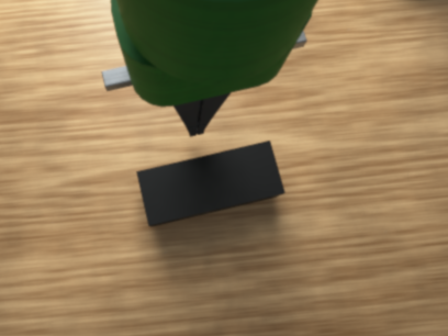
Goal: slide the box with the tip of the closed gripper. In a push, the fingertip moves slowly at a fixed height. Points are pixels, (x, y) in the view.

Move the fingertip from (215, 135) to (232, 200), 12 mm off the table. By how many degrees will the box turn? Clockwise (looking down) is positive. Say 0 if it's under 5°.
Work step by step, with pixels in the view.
In the view, it goes mostly down.
The center of mass is at (208, 185).
The push's line passes right of the center of mass.
Pushing down, right of the center of mass, turns it clockwise.
Answer: 36
